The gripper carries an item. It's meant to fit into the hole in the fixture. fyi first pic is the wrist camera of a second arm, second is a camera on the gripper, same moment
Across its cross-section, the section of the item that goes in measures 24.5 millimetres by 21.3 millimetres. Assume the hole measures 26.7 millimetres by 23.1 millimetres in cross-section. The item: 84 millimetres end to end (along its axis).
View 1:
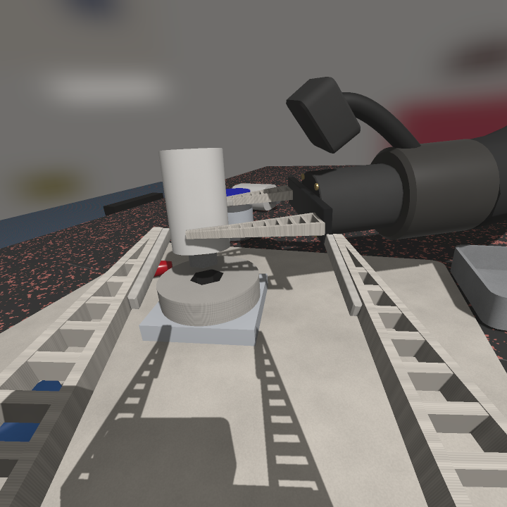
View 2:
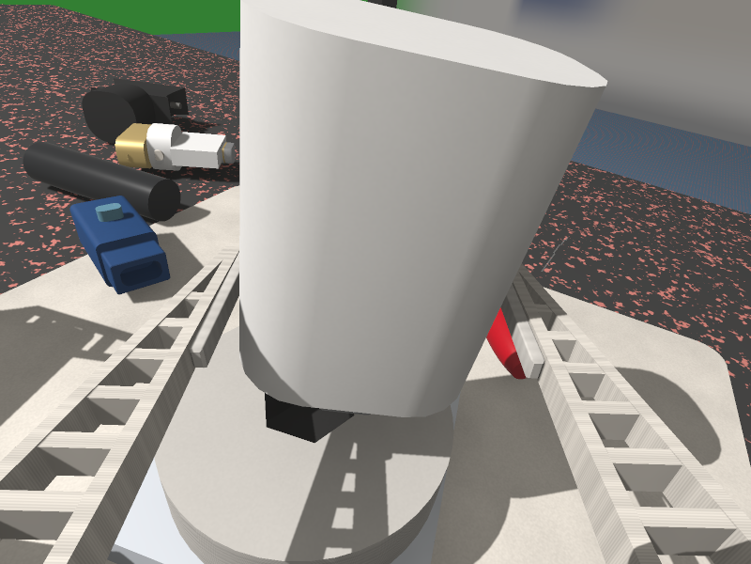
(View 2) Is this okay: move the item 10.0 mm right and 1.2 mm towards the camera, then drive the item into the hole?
Not yet. That move goes the wrong way. Swing the item's back end 4° left, pivoting on its bottom. Roll it 17° clockwise, as seen from its back end. Shift the item 10.0 mm left and 1.2 mm towards the camera. Then guide it straight in.
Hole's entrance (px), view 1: [207, 276]
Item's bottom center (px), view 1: [204, 263]
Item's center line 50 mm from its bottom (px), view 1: [197, 199]
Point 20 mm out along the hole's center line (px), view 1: [203, 252]
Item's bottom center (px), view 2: [346, 381]
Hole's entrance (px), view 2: [308, 400]
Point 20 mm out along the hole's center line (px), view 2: [310, 348]
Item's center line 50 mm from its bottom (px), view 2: [383, 221]
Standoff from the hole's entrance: 7.3 mm
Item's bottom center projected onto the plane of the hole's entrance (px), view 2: [345, 398]
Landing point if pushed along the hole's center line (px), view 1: [205, 271]
